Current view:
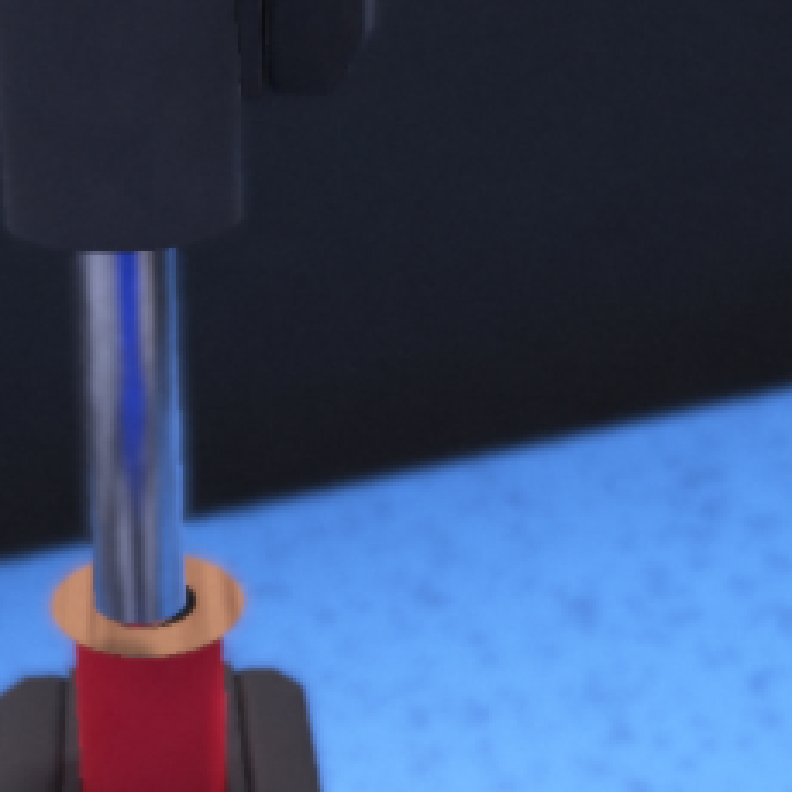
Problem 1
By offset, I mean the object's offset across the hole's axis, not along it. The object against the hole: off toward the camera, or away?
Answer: toward the camera
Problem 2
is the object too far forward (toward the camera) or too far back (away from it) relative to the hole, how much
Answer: too far forward, 4.3 mm
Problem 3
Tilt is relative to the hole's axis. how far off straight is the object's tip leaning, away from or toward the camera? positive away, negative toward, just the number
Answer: -3.2°
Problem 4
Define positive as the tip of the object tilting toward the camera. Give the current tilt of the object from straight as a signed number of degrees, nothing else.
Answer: 3.2
